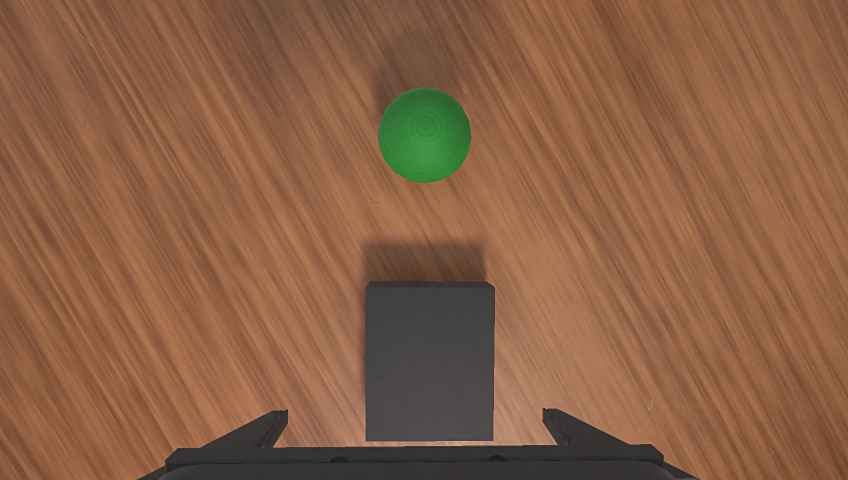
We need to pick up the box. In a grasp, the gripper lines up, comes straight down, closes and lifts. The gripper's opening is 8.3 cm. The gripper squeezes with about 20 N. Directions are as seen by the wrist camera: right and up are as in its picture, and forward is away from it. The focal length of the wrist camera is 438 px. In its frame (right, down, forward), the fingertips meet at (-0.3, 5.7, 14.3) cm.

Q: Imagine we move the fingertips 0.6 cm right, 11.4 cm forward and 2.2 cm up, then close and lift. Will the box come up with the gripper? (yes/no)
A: yes

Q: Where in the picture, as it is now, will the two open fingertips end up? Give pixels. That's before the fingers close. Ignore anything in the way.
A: (359, 299) and (500, 299)

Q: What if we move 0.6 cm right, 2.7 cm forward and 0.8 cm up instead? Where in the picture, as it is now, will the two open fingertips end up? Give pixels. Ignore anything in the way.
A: (326, 367) and (540, 366)

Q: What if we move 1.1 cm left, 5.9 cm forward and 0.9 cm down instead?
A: (302, 384) and (483, 383)

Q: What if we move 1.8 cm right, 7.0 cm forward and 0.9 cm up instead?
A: (369, 339) and (539, 339)
